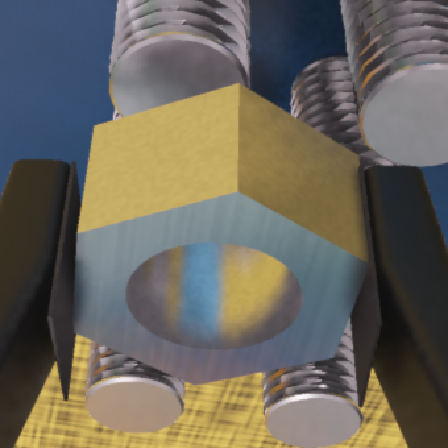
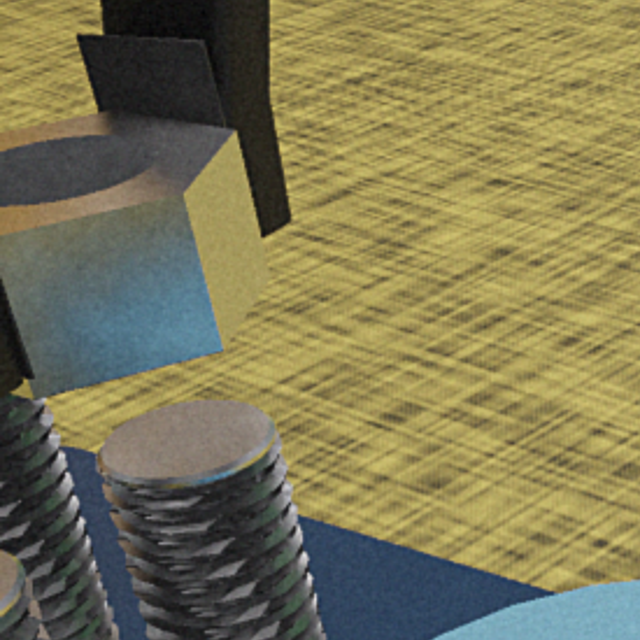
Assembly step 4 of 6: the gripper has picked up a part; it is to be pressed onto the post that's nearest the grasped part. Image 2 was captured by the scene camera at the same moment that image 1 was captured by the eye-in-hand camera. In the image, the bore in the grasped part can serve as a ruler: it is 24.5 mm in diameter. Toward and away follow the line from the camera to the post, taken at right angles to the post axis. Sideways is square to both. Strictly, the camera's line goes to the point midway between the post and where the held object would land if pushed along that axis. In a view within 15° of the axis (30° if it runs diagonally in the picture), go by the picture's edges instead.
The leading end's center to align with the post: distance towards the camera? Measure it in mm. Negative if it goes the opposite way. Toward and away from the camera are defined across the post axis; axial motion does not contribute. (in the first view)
2.7
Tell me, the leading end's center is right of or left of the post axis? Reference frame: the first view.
Right
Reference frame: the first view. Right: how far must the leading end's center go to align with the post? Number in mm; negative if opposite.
-6.6
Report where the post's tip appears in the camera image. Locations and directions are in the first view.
(178, 92)
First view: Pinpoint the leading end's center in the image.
(217, 191)
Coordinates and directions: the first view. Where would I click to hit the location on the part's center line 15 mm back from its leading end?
(214, 268)
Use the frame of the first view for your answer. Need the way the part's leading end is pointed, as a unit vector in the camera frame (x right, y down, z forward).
[0.03, -0.71, 0.70]
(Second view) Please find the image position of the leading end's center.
(97, 323)
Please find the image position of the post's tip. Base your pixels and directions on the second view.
(185, 437)
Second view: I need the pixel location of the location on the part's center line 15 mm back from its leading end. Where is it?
(65, 211)
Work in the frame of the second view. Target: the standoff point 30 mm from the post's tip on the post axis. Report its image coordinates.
(130, 228)
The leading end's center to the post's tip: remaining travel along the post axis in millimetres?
19.5 mm
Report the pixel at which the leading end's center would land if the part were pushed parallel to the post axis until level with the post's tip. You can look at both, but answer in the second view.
(135, 456)
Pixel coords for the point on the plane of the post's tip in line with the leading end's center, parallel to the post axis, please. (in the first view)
(218, 106)
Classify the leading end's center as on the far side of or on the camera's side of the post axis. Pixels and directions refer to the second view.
Camera's side
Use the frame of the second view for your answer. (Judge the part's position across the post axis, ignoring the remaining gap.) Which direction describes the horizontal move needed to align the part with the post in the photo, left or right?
Right
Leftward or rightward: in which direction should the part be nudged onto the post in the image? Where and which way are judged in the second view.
Rightward
